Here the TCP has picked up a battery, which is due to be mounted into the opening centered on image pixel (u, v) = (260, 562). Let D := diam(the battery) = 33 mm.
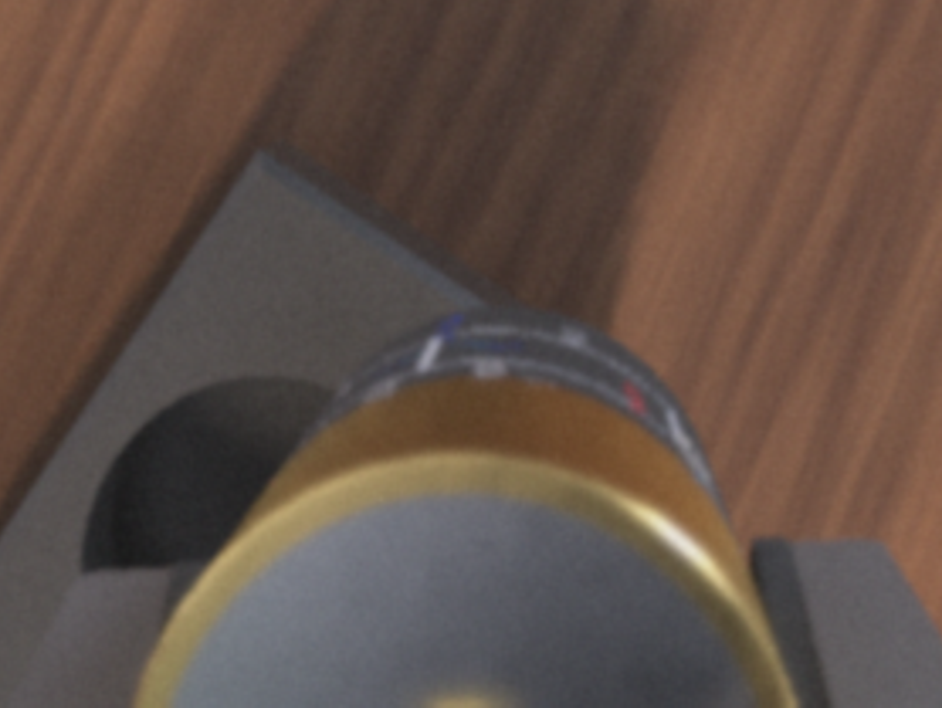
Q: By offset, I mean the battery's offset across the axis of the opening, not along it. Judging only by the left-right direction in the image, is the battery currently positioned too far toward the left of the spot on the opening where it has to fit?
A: No

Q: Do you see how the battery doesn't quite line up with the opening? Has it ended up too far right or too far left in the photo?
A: It's ended up too far right.

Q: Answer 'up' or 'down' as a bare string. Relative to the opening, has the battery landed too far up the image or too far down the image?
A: up

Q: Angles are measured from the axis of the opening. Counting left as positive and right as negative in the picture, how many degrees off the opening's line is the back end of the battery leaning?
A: 5°

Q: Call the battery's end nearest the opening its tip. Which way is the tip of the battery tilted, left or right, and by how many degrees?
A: Right, 5 degrees
